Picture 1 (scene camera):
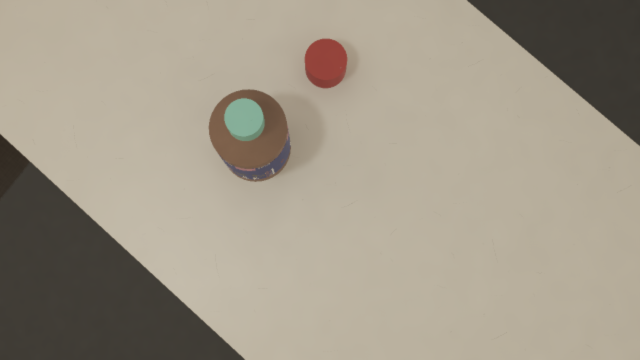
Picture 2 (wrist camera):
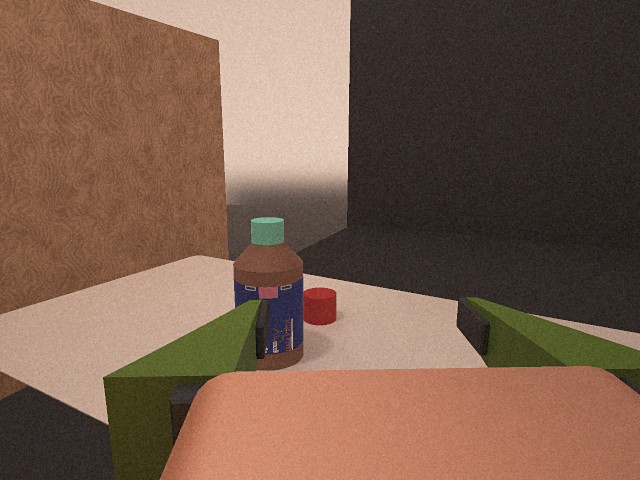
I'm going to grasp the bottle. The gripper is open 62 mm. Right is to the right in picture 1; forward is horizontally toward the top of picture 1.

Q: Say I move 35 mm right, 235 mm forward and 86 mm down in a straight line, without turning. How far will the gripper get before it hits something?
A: About 225 mm
